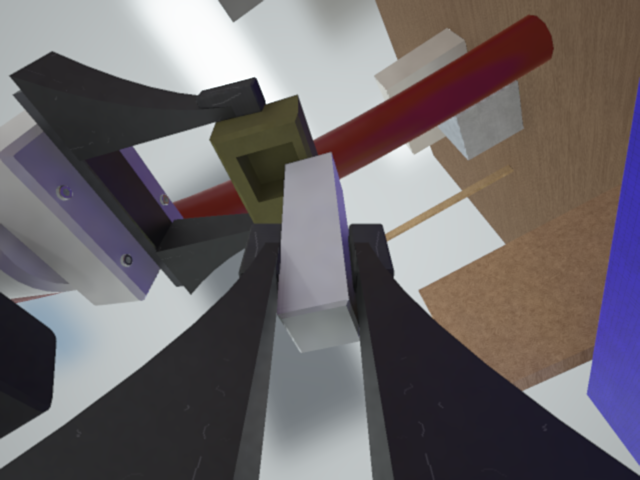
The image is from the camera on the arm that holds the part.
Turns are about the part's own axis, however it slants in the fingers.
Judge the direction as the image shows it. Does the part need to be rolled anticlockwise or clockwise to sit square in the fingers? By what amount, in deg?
clockwise, 16 deg
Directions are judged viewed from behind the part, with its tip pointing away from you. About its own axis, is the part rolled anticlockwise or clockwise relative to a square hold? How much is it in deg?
anticlockwise, 16 deg
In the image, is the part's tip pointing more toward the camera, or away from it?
away
